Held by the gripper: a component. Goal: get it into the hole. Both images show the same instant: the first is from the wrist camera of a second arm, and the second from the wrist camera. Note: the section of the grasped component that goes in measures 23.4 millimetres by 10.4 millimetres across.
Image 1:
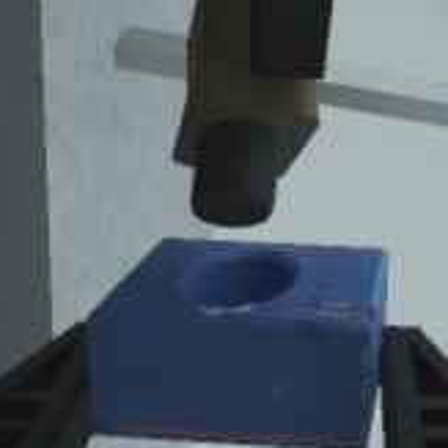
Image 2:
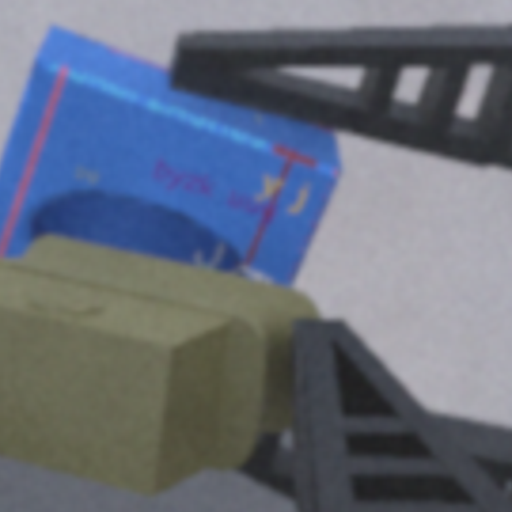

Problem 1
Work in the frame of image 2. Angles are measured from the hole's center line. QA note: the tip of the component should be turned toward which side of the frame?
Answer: Left

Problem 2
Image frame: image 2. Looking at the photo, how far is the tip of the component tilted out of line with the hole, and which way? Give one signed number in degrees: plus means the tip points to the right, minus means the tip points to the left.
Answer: 23°

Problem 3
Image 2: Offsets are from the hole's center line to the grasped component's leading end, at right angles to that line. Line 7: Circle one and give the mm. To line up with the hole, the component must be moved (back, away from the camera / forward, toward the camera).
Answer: Forward, toward the camera, 1.6 mm

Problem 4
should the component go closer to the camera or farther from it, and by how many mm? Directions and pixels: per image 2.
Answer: closer to the camera, 1.6 mm

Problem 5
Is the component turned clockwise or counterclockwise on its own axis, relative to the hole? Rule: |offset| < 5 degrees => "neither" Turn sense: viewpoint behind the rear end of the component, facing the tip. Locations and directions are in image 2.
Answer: Counterclockwise

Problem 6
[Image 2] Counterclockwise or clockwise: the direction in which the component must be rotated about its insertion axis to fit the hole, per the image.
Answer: clockwise

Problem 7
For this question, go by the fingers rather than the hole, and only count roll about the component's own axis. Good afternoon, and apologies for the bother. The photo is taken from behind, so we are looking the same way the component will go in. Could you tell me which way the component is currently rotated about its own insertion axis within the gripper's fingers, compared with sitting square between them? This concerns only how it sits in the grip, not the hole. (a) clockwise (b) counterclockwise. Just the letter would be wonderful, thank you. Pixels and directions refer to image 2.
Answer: a

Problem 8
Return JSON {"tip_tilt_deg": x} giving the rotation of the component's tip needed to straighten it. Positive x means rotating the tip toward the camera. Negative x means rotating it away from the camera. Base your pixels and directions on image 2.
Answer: {"tip_tilt_deg": 9}

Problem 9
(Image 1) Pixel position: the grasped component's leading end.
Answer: [230, 212]

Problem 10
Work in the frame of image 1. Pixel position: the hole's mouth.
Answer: [240, 275]

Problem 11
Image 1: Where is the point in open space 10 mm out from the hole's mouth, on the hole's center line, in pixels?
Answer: [240, 202]

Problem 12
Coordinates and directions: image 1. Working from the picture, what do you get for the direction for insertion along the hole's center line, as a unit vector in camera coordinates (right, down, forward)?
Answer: [-0.03, 0.95, 0.32]

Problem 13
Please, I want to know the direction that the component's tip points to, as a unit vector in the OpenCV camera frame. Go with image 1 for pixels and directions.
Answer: [-0.11, 0.99, -0.10]

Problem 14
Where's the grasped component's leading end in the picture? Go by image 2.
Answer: [196, 317]

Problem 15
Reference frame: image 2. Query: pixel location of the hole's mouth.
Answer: [138, 263]

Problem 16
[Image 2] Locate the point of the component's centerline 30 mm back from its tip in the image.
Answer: [68, 372]

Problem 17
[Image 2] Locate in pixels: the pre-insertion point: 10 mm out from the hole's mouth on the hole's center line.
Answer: [133, 295]

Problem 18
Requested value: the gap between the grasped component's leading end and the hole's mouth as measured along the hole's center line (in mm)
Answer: 10.3 mm

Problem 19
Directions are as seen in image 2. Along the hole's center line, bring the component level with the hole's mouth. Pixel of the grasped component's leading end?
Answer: [198, 283]

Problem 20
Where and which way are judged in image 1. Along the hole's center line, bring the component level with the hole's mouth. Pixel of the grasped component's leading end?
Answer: [231, 290]
